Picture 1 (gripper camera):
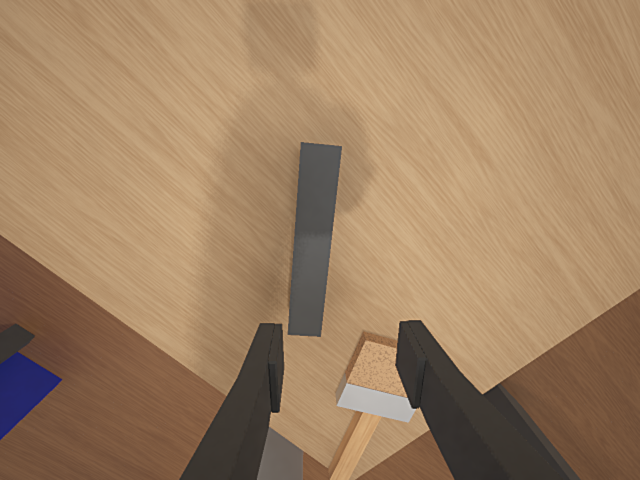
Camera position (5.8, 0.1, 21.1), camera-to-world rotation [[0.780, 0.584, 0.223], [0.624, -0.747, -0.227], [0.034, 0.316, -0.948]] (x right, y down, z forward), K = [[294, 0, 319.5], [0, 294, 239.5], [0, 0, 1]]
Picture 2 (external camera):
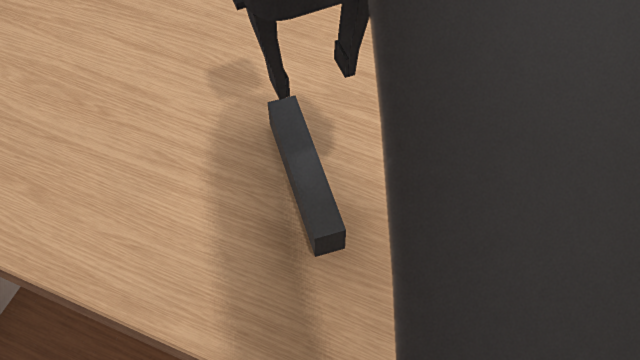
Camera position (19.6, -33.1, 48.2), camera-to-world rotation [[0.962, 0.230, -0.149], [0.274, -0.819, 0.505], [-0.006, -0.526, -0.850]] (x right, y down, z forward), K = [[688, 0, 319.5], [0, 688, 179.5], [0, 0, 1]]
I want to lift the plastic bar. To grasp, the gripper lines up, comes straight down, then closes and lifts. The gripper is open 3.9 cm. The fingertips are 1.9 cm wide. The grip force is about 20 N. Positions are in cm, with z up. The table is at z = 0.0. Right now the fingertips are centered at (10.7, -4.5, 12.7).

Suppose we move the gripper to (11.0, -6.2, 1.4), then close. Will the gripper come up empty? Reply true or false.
false

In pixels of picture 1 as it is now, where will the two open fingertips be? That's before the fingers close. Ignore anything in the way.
(285, 262) and (339, 261)

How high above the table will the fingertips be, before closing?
1.4 cm

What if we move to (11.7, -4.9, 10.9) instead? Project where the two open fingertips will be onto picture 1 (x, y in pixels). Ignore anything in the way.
(299, 337) and (393, 335)

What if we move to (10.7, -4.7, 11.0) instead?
(283, 322) and (380, 320)

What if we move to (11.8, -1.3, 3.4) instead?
(340, 224) and (402, 223)

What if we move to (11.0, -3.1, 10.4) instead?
(313, 291) and (408, 289)

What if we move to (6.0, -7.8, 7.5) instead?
(177, 273) and (255, 272)

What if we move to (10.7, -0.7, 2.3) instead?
(331, 201) and (391, 201)

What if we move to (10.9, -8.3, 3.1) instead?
(263, 292) and (320, 291)

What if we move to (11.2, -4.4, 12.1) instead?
(296, 339) and (401, 337)
